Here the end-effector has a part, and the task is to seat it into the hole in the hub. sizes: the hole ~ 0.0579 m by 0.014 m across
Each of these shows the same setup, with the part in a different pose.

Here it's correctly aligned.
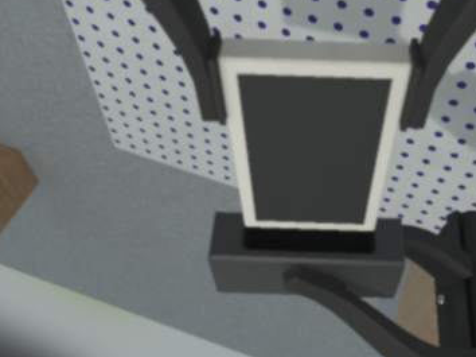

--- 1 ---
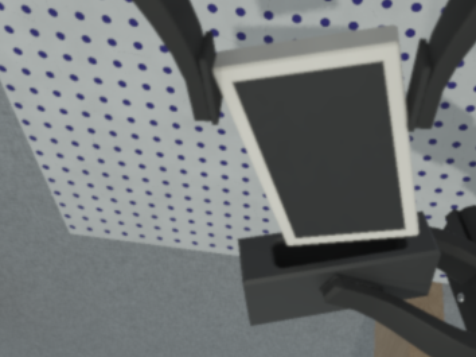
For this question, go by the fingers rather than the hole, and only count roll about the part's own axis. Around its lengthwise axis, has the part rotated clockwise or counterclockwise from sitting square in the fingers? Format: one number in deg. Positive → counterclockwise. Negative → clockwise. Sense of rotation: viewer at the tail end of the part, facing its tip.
-1

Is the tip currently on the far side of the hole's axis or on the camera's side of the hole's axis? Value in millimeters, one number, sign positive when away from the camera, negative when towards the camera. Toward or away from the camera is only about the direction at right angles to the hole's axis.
-3.4

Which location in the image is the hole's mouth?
(339, 243)
